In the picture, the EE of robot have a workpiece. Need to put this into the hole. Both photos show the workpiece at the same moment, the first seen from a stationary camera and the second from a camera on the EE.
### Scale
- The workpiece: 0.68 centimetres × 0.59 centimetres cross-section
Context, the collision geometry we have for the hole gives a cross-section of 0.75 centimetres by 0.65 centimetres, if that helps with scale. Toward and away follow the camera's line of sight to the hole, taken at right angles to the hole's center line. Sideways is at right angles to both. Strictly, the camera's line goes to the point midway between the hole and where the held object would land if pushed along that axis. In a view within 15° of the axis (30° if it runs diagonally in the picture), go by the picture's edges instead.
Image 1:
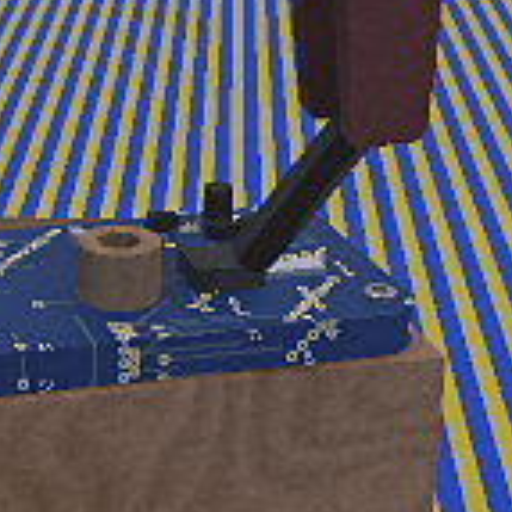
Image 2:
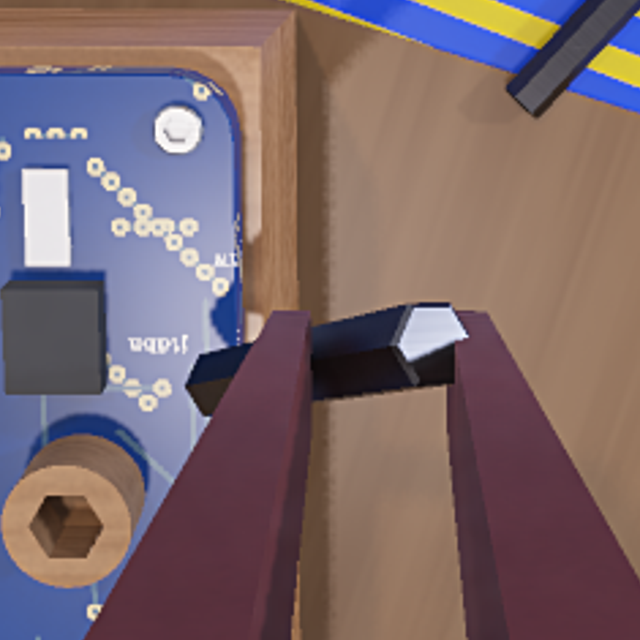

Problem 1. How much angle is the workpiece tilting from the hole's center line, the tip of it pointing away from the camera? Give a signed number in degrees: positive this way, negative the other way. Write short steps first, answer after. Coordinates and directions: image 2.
Tip at (216, 384)
30 mm back along its center line: (353, 358)
If it were straight, that would be at (175, 500)
The difference has a component of 179.6 px toward the camera
At about 12.34 px/mm, that's 179.6 / 12.34 = 14.6 mm
Its rear end leans asin(14.6 / 30) = 29° that way, so its tip points away from the camera
Answer: 29
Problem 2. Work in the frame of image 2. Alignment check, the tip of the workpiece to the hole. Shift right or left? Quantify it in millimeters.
7.6 mm left
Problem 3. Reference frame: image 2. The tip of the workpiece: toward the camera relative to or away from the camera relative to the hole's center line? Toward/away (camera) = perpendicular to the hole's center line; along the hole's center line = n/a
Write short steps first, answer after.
Image 2: tip at (216, 384), hole at (66, 526)
Image 1: tip at (248, 258), hole at (119, 240)
Let g be the gap along the axis, d the offset away from image 2's camera, and s the offset to the right in image 2
s ≈ 7.6 mm
In image 2 it looks -17.9 mm out along the axis: 0.42 g + 0.91 d - 0.05 s = -17.9
In image 1 it looks -2.2 mm out along the axis: 0.93 g + 0.05 d - 0.37 s = -2.2
Solving: g = 1.7 mm, d = -20.1 mm
Answer: toward
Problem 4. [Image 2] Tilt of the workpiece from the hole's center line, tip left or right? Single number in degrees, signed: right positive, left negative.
-16
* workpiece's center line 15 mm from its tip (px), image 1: (302, 191)
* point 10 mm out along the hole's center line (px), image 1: (120, 179)
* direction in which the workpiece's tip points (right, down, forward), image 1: [-0.36, 0.67, 0.65]
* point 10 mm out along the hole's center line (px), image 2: (44, 568)
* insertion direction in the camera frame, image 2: [0.00, -0.18, 0.98]
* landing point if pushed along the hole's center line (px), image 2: (218, 379)
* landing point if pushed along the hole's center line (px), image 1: (248, 268)
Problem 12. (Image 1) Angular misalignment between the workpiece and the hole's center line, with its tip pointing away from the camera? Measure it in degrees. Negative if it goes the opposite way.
21
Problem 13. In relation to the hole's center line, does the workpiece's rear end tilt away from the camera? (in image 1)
no
